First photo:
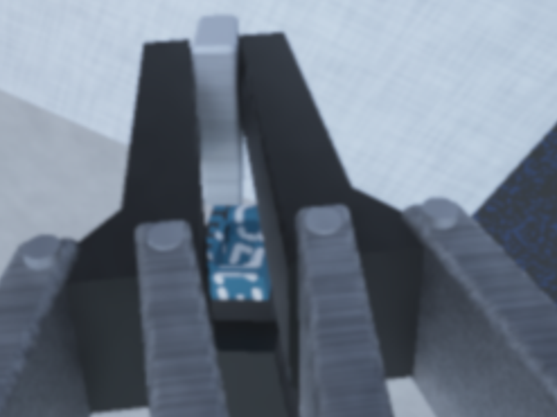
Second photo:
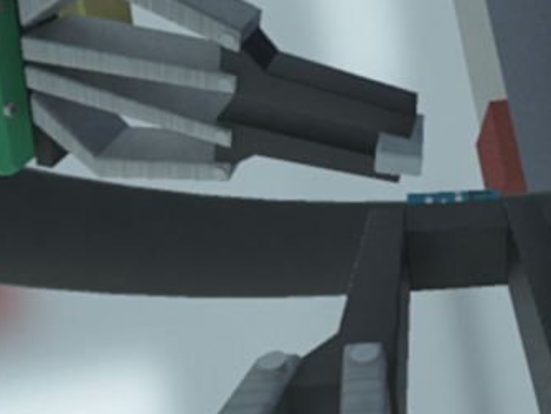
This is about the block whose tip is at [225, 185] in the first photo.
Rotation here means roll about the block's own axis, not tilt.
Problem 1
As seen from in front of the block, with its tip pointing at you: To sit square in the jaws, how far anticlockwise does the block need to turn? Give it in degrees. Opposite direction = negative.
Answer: -8
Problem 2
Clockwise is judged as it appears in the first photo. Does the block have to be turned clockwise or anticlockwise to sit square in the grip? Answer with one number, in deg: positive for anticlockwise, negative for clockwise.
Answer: 8
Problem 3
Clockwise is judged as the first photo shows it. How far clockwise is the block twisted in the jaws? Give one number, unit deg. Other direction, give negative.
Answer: 8
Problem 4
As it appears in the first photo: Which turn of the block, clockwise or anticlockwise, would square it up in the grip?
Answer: anticlockwise
